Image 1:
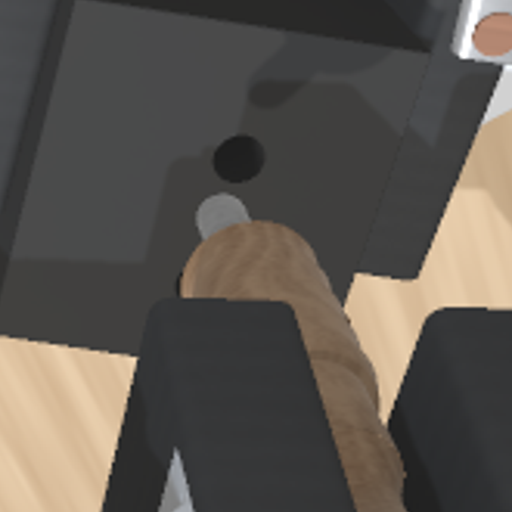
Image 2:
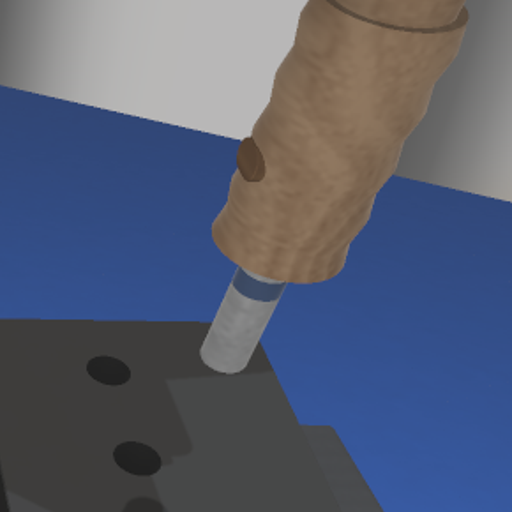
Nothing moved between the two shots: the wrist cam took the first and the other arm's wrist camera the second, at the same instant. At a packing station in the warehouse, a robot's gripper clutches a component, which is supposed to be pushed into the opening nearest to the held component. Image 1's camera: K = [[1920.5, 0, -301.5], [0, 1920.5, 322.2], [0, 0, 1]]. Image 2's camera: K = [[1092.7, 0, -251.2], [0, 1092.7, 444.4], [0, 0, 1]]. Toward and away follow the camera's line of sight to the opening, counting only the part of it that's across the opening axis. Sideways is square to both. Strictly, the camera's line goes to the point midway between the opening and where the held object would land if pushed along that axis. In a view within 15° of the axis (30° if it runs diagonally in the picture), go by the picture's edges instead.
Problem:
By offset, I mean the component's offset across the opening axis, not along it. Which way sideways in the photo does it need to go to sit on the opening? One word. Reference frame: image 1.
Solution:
right
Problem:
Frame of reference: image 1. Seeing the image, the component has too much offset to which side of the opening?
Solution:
The left
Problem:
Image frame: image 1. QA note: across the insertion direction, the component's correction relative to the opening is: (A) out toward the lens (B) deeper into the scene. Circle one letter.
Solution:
B
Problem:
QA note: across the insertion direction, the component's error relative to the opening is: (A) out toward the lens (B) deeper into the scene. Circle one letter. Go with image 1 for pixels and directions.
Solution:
A
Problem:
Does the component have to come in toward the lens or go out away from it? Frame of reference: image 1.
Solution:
out
